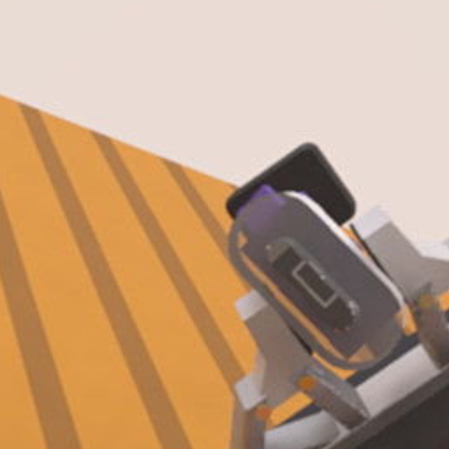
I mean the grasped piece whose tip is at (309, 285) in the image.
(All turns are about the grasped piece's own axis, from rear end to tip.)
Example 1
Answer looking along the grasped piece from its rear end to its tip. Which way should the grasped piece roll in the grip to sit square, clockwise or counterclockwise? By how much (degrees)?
Counterclockwise, 10 deg
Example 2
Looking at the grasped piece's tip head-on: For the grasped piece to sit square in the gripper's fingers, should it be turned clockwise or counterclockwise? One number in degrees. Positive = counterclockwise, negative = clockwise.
-10
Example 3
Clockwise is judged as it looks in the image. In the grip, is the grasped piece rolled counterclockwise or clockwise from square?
Counterclockwise
